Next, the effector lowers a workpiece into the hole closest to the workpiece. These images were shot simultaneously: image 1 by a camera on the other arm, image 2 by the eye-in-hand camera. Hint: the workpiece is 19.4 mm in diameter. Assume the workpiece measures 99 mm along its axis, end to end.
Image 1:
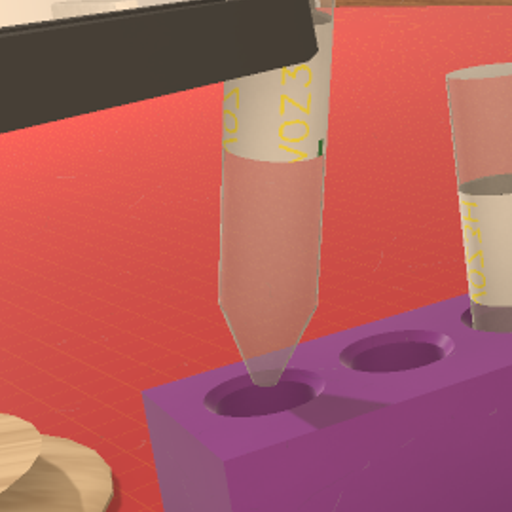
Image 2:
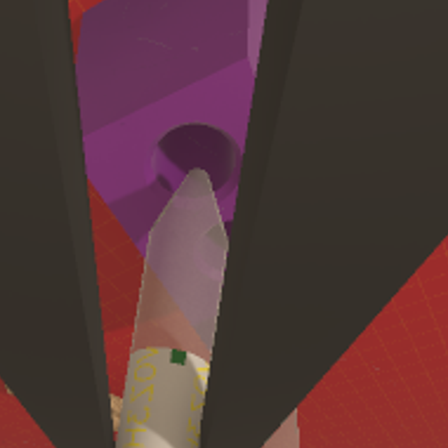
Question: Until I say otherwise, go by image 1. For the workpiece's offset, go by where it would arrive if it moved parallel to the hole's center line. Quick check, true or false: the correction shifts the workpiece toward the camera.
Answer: True

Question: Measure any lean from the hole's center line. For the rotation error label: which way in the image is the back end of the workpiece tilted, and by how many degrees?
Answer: Right, 10.2°

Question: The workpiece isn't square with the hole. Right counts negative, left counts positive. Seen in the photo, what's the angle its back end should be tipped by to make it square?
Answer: 10.2°

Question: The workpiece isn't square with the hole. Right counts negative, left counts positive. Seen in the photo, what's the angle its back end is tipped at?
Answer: -10.2°

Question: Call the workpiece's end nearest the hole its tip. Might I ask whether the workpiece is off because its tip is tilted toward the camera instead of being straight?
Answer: No

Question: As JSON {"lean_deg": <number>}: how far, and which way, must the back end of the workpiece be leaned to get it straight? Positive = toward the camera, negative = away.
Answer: {"lean_deg": -6.9}
